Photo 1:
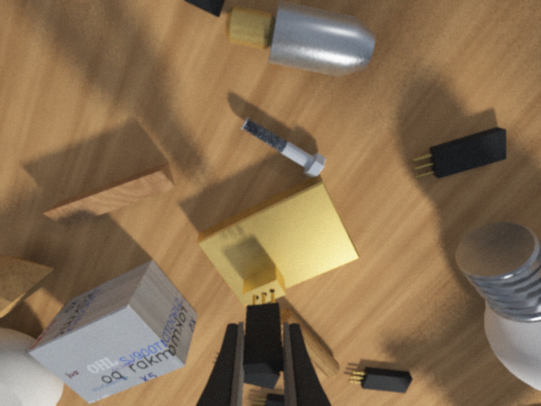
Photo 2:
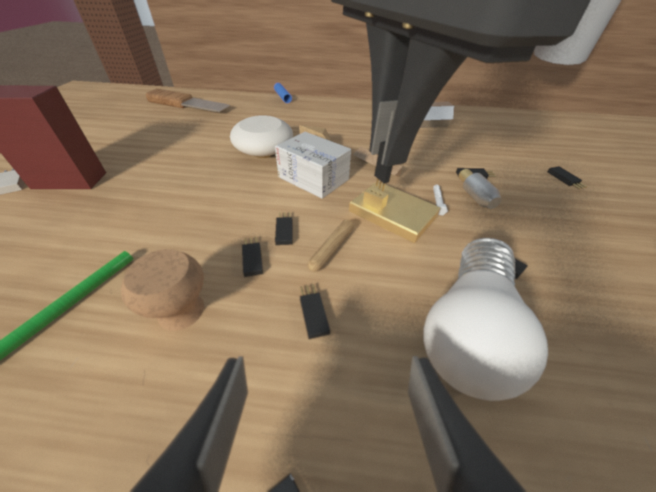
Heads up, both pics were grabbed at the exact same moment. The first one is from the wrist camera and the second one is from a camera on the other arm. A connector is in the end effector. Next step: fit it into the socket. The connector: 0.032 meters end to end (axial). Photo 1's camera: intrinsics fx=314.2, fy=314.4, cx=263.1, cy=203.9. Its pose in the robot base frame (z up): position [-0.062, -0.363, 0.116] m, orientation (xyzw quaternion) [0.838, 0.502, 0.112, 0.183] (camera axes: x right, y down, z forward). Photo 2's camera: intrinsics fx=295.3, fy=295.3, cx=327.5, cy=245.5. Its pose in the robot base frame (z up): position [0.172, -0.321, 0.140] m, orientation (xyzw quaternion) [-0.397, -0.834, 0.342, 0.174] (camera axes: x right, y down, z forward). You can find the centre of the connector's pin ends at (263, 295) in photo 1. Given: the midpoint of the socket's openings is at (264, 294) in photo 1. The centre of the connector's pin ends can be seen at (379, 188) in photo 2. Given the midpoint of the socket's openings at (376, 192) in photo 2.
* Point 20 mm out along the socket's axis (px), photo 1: (264, 335)
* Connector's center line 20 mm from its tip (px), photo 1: (263, 335)
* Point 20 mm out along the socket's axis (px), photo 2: (380, 167)
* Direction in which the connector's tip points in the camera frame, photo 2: [-0.06, 0.72, 0.69]
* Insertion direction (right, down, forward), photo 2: [-0.02, 0.71, 0.71]
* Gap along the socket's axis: 3.0 mm
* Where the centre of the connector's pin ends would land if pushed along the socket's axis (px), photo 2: (378, 191)
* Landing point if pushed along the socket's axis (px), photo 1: (263, 289)

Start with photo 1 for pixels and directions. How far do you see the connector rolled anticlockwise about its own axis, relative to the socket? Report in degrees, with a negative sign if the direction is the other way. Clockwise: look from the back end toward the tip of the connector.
-21.7

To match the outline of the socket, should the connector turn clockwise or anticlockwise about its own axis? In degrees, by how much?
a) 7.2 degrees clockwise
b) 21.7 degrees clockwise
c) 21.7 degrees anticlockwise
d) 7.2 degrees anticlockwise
c

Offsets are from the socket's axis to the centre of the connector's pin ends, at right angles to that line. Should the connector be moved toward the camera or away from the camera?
away from the camera

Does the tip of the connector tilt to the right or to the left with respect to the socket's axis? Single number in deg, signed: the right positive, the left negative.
0.2

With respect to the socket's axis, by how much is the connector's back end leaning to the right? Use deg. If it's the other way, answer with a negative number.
-0.2

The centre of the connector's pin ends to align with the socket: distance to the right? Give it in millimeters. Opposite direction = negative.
0.2

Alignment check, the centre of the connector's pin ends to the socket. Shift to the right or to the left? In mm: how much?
0.2 mm right

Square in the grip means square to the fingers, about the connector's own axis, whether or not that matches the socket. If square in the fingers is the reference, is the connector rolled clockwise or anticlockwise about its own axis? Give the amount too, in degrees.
6.3 degrees anticlockwise
